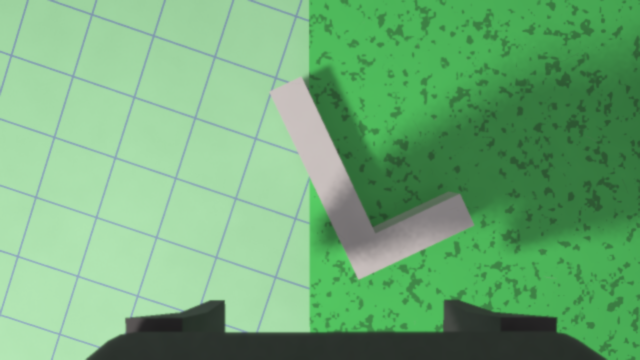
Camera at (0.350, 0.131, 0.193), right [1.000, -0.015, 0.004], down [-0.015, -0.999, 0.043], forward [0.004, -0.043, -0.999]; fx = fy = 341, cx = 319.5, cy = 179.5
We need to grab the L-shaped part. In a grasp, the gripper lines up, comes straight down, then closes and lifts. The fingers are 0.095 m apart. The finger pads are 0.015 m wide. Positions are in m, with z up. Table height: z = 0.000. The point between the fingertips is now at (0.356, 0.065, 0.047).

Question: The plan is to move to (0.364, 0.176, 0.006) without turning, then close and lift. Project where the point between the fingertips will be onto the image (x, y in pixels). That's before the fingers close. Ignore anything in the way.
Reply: (342, 83)

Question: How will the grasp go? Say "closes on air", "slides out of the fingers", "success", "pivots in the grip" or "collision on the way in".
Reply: success
